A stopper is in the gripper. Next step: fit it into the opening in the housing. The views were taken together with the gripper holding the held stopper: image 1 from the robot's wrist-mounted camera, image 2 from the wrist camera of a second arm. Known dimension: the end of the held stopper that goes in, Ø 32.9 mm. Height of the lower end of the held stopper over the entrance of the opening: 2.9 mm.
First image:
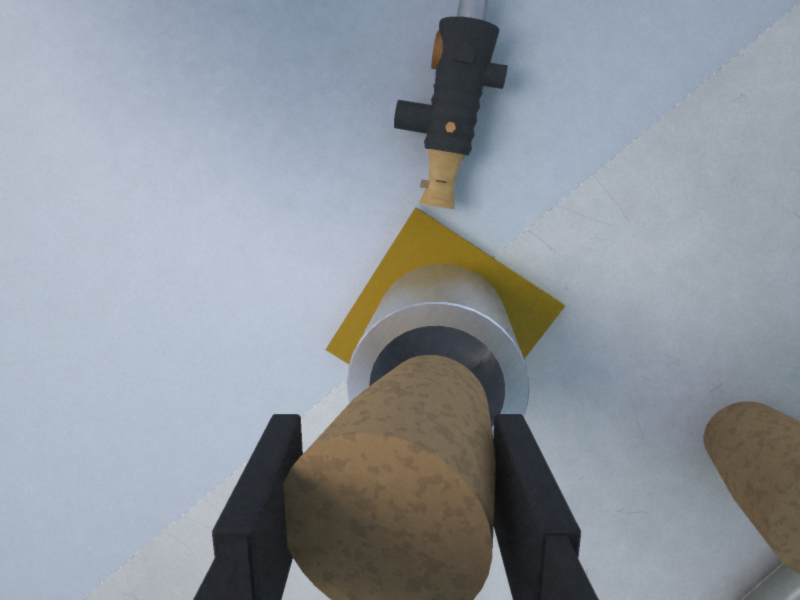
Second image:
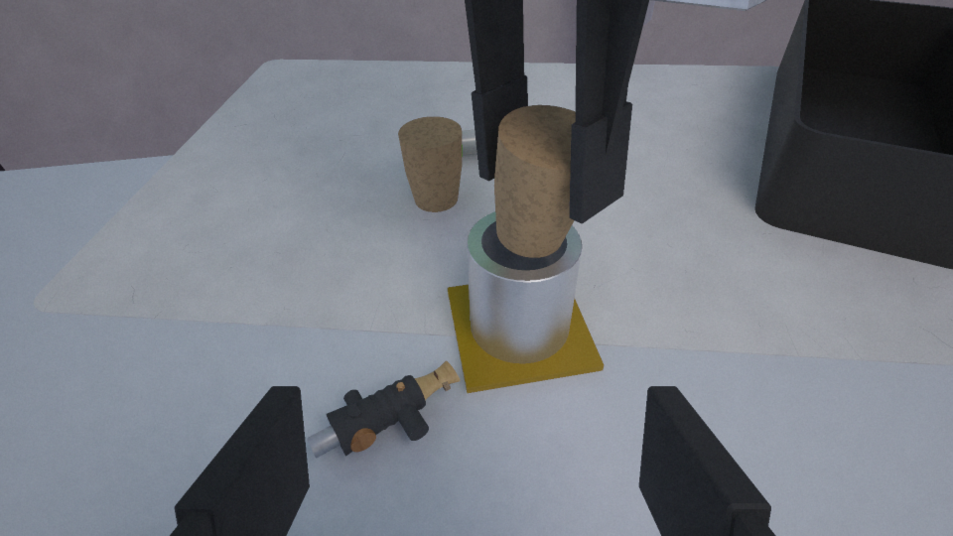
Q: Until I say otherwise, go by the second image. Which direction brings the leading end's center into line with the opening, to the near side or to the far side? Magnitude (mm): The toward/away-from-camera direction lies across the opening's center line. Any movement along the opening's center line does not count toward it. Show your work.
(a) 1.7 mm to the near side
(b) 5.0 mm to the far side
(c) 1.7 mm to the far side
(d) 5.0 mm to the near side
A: The second image: leading end at (529, 232), opening at (524, 240)
The first image: leading end at (433, 405), opening at (436, 390)
Let g be the gap along the axis, d the offset away from the second image's camera, and s the offset to the right in the second image
s ≈ 2.1 mm
In the second image it looks 3.3 mm out along the axis: 0.76 g + 0.65 d = 3.3
In the first image it looks -0.3 mm across the axis (right is positive): 0.7 d - 0.72 s = -0.3
Solving: g = 2.9 mm, d = 1.7 mm
Answer: a
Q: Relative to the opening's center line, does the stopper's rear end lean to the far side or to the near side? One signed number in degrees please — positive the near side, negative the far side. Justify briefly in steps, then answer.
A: If it were straight, the stopper would be seen about 51° from end-on
It's seen about 45° from end-on
Its rear end leans 51 - 45 = 6° to the near side, so its leading end points to the far side
Answer: +6
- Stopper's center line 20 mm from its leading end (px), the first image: (415, 448)
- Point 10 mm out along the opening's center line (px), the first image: (434, 409)
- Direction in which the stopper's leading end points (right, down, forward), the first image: [0.25, -0.25, 0.94]
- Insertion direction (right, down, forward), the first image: [0.10, -0.25, 0.96]
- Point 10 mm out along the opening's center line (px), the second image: (525, 220)
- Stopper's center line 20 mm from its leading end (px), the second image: (538, 194)
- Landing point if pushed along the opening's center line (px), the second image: (529, 238)
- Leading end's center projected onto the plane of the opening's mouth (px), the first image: (434, 400)
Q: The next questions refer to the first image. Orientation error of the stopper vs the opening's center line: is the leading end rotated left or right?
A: Right
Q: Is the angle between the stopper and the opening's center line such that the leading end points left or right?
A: Right
